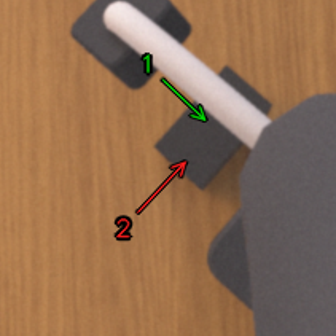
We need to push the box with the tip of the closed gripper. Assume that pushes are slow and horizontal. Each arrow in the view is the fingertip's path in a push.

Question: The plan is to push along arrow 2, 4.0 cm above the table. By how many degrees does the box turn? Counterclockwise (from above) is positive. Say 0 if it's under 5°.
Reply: 0
